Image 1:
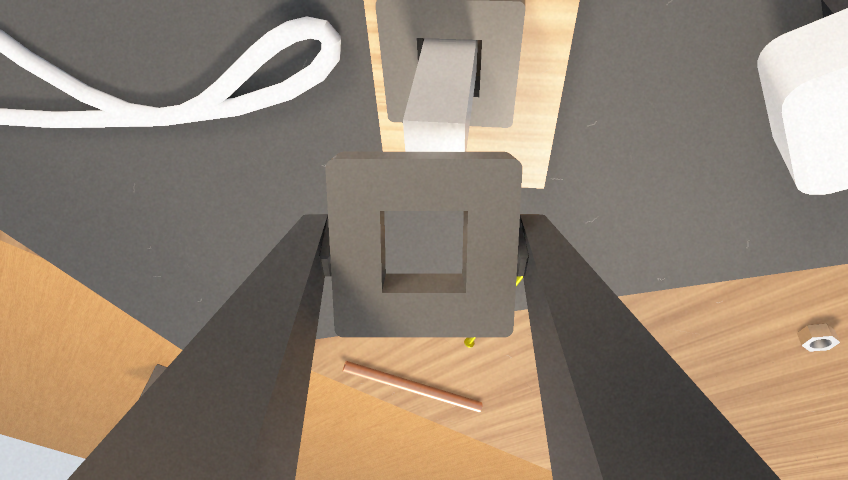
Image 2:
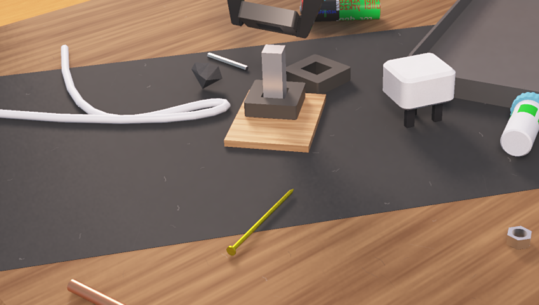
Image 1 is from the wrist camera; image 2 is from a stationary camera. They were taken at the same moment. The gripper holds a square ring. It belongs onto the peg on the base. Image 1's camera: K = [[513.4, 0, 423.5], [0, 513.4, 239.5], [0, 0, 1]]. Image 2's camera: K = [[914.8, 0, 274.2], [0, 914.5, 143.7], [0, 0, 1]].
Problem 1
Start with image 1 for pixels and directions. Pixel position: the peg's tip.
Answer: (434, 146)
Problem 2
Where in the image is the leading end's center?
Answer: (424, 237)
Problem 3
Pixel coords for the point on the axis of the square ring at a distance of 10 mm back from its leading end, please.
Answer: (424, 250)
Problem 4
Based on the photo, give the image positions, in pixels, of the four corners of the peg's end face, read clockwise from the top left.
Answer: (402, 120), (465, 123), (463, 171), (406, 167)
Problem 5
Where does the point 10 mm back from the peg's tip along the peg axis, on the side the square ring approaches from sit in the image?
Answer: (429, 175)
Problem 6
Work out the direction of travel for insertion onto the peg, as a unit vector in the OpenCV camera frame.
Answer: [0.13, -0.75, 0.64]
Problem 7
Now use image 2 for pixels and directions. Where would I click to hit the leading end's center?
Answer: (269, 27)
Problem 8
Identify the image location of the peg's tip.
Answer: (273, 49)
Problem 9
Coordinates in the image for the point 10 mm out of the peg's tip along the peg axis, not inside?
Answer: (273, 36)
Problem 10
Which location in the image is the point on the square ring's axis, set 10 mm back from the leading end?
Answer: (272, 13)
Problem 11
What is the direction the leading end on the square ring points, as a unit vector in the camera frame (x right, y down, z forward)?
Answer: [-0.21, 0.98, -0.01]
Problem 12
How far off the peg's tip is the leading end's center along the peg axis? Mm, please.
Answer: 20 mm
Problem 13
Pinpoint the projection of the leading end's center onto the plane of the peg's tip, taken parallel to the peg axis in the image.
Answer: (270, 54)
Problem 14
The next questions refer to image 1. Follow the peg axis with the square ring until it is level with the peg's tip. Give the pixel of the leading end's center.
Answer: (434, 176)
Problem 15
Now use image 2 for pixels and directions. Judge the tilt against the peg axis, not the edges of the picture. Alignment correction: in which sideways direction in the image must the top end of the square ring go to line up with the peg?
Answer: Left
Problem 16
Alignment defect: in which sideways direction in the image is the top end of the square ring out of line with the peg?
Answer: Right
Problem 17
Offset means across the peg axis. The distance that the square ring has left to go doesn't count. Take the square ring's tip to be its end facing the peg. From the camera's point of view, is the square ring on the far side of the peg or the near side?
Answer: The near side
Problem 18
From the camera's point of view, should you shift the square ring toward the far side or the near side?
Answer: The far side
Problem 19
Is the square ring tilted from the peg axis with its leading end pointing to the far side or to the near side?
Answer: near side
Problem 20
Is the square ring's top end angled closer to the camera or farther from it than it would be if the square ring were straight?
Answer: It's angled farther from the camera.
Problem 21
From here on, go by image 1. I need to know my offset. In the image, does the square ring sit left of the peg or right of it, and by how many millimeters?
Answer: Right of it, 1 mm
